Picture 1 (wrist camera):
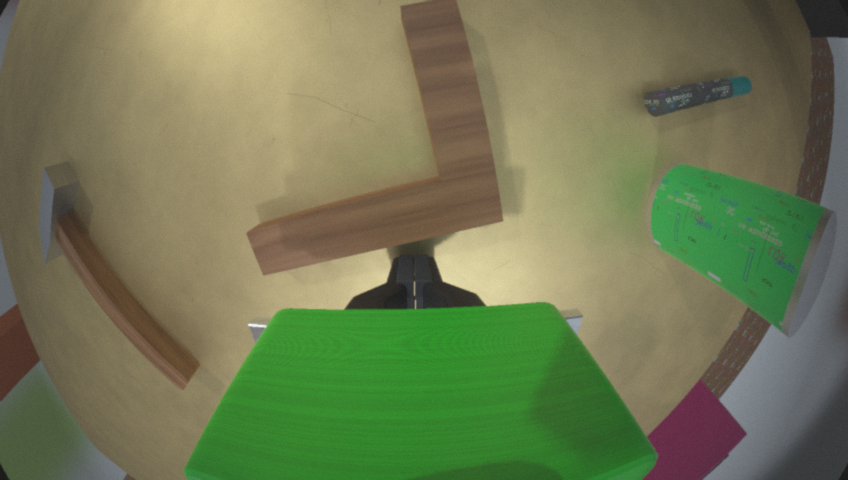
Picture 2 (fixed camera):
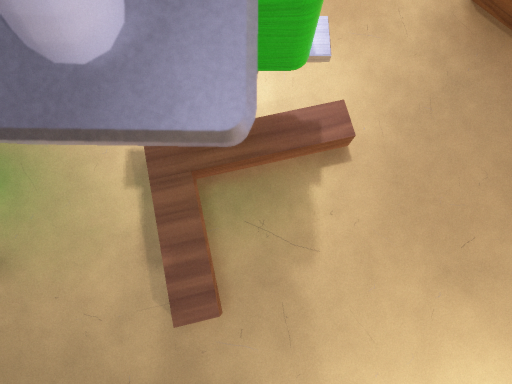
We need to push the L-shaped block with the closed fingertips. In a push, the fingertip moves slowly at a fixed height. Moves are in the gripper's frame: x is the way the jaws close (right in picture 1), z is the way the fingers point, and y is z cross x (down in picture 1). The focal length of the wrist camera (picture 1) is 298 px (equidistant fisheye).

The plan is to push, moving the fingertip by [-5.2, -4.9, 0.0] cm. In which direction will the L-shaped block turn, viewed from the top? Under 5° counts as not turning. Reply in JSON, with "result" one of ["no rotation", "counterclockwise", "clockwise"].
{"result": "clockwise"}

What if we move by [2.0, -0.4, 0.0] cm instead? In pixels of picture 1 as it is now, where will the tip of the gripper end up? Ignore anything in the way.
[450, 264]

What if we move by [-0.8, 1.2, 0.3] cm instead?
[400, 289]
